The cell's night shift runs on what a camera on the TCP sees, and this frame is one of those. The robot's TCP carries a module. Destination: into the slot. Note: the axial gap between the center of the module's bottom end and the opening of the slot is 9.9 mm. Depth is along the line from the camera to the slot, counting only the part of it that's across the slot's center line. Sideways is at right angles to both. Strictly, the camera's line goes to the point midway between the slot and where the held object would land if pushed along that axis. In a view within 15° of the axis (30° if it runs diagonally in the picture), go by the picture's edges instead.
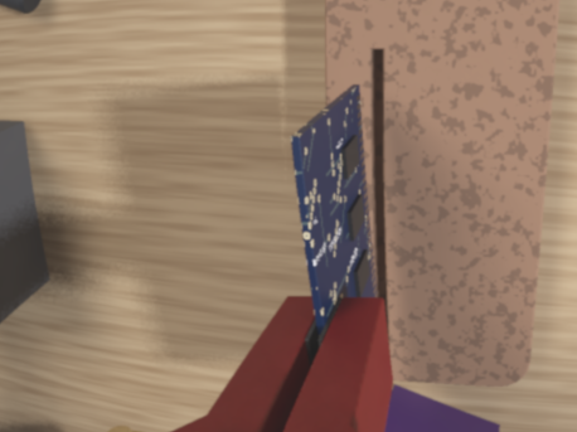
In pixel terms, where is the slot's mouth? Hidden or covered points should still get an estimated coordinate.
(378, 223)
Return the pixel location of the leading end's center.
(370, 260)
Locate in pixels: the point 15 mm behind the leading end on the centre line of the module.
(359, 288)
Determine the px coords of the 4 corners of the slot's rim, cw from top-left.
(370, 52), (383, 52), (389, 363), (379, 362)
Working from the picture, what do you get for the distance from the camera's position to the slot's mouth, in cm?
17.2 cm
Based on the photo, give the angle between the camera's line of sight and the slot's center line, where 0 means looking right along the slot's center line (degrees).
26.0°
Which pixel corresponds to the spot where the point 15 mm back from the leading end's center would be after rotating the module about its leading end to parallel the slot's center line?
(358, 288)
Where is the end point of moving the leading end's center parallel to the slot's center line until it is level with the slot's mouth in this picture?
(378, 244)
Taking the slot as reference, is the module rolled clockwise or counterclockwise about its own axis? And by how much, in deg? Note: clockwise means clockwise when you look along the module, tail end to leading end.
counterclockwise, 3.4°
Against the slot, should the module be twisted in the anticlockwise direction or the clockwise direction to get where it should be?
clockwise
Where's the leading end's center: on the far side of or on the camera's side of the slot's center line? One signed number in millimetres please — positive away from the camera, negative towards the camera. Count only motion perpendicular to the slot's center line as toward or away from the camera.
5.7
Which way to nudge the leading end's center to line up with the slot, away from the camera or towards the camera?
towards
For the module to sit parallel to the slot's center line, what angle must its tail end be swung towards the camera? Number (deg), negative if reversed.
-1.1
